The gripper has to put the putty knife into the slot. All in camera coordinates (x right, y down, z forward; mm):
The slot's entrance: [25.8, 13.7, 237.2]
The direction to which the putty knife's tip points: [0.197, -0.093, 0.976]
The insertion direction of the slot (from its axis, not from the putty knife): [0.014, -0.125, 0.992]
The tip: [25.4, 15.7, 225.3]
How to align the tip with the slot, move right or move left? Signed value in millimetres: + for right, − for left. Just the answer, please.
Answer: 0

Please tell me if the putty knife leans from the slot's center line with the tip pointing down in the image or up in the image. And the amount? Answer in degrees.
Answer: down, 1.7°

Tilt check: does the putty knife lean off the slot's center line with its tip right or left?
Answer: right

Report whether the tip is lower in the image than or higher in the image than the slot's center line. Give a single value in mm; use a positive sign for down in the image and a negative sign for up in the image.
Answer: 0
